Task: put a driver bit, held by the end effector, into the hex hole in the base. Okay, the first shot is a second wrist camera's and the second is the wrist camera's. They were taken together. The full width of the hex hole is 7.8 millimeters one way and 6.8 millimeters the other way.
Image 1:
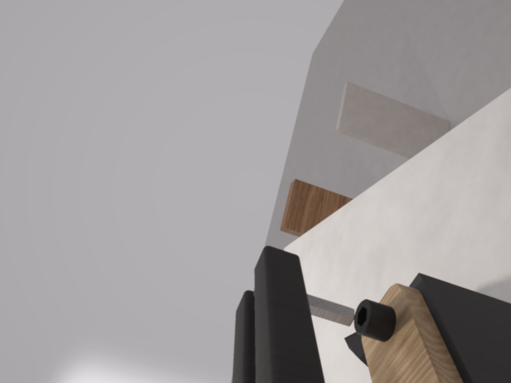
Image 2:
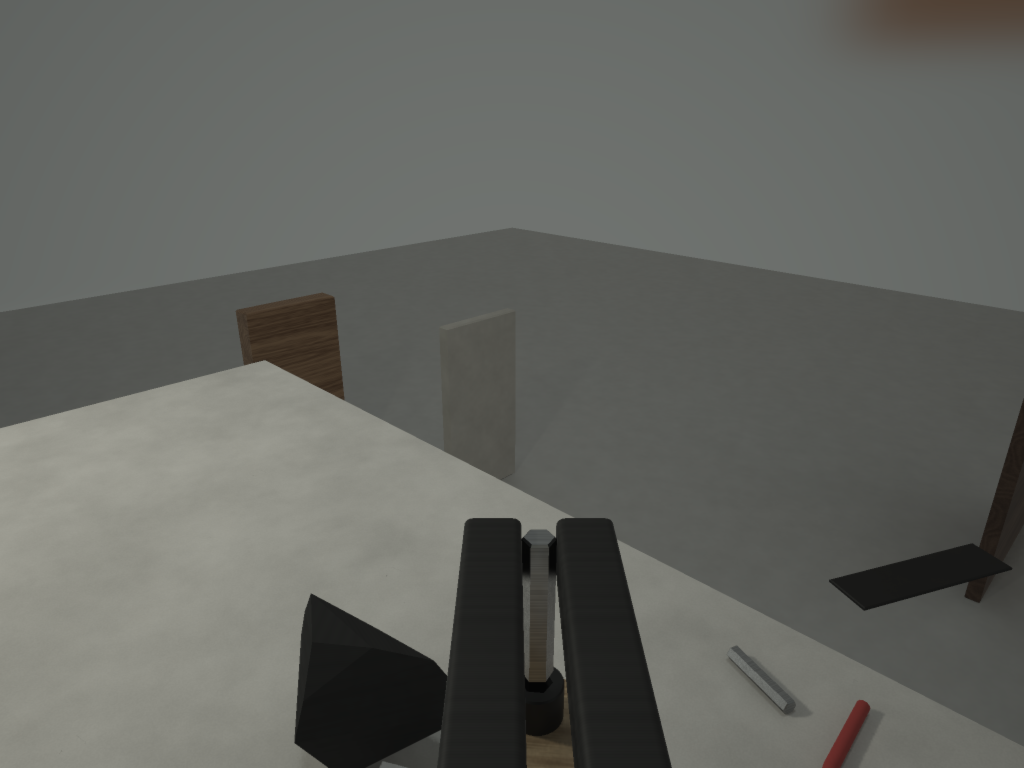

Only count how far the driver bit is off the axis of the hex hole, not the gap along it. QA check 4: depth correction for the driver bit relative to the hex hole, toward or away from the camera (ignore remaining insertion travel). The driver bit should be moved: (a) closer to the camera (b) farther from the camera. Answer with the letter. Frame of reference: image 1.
b
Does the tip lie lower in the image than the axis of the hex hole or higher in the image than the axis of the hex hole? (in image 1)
Lower
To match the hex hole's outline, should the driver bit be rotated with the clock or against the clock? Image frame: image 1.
with
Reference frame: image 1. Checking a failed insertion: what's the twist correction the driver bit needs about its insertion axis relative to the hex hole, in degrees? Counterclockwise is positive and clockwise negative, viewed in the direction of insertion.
-6°
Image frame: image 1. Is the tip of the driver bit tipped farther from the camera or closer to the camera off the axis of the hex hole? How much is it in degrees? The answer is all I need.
0 degrees
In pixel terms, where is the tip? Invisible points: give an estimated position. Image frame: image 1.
[350, 317]
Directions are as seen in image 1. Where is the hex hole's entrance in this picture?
[362, 316]
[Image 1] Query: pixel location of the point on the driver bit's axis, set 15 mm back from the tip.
[312, 305]
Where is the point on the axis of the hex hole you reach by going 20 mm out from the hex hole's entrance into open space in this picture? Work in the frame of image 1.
[312, 300]
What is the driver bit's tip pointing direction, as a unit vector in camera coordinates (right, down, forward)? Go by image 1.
[0.94, 0.32, 0.13]
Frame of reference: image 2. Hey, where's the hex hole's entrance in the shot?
[536, 681]
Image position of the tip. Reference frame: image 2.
[536, 672]
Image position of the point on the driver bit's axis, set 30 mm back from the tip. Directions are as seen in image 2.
[538, 563]
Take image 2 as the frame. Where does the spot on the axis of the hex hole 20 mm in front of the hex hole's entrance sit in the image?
[537, 612]
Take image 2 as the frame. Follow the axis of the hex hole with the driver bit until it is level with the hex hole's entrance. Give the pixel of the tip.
[536, 690]
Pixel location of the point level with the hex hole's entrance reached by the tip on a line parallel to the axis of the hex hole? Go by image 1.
[363, 321]
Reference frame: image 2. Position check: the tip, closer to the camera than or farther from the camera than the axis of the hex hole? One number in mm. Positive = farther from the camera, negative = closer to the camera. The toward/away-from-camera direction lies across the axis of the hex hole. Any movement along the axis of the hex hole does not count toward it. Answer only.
-2.7
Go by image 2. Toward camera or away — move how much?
2.7 mm away from the camera.
